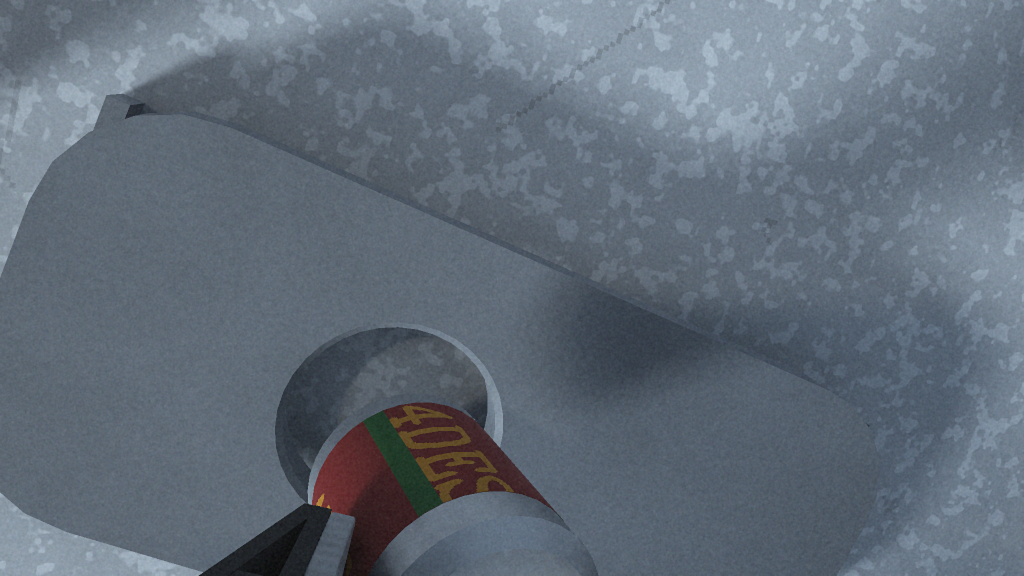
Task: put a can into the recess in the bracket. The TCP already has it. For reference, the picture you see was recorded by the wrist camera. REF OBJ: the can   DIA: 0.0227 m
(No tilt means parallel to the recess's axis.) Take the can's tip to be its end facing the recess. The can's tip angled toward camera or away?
toward
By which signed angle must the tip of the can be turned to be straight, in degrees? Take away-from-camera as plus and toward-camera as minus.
+3.3°
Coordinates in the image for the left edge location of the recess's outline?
[283, 445]
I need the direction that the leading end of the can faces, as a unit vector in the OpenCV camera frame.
[-0.39, -0.27, 0.88]
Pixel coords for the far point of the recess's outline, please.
[402, 525]
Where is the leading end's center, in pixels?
[397, 473]
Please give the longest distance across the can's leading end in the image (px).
155 px
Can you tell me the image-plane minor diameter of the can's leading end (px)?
128 px
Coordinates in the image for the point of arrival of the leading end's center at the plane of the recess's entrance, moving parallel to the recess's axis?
[392, 426]
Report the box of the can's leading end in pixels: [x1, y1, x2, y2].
[321, 403, 468, 540]
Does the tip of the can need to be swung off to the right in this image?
Yes.
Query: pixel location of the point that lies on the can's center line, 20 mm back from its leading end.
[451, 563]
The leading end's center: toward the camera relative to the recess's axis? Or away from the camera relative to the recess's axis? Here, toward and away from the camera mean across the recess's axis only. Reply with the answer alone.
Toward
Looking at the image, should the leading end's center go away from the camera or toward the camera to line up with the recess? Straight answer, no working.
Away
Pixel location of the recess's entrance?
[391, 430]
